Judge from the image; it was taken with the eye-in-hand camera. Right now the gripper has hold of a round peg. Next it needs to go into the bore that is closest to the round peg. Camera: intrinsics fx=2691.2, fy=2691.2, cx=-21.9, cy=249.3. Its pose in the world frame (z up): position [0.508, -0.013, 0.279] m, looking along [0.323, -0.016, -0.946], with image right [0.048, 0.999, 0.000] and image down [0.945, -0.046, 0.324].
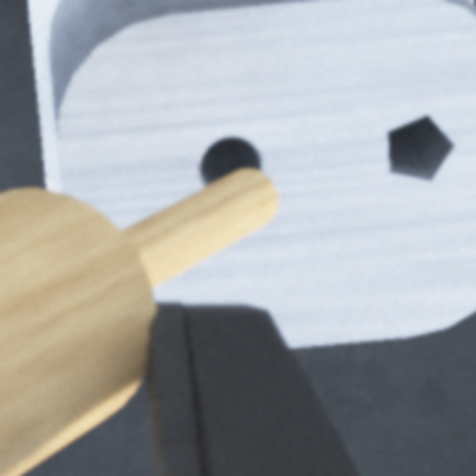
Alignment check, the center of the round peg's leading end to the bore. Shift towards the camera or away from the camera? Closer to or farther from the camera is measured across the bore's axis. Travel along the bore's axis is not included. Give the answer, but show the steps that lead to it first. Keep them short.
Leading end at [249, 198], bore at [231, 167]
Gap along the axis ≈ 13.4 mm
Pushed straight in, it lands at [233, 147]
Its miss has a component of 18.7 px towards the camera
Scale that way ≈ 12.02 px/mm
Offset = 18.7 / 12.02 = 1.6 mm
Final answer: Away
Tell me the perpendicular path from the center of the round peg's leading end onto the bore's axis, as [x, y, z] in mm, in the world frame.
[1.7, -0.2, 0.0]
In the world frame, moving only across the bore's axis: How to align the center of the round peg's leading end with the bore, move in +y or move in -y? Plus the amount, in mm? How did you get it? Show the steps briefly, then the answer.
Move right ≈ -0.7 mm, along [-0.26, 0.97, 0.00]
Move away from the camera ≈ 1.6 mm, along [0.97, 0.26, 0.00]
y: -0.7 × 0.97 + 1.6 × 0.26 = -0.3 mm
Final answer: -y, 0.3 mm
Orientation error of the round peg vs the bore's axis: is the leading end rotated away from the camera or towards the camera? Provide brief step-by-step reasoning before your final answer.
Leading end at [249, 198]
30 mm back along its center line: [101, 278]
If it were straight, that would be at [294, 342]
The difference has a component of 101.6 px towards the camera
At about 14.6 px/mm, that's 101.6 / 14.6 = 7.0 mm
Its tail end leans asin(7.0 / 30) = 13° that way, so its leading end points away from the camera
Final answer: Away
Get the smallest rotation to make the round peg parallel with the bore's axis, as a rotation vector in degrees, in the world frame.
[-24, 8, 0]
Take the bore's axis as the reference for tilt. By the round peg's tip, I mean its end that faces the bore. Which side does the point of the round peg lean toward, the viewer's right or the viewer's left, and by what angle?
The viewer's right, 21°
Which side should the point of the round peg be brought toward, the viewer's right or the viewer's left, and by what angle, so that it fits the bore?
The viewer's left, 21°
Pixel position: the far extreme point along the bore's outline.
[239, 195]
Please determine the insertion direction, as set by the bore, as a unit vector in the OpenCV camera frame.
[0.00, -0.32, 0.95]
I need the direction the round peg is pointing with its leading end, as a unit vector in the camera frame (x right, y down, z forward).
[0.41, -0.19, 0.89]
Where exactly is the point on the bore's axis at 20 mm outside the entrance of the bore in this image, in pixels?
[255, 248]
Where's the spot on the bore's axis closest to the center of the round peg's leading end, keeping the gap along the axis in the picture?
[247, 220]
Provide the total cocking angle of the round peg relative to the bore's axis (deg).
25°
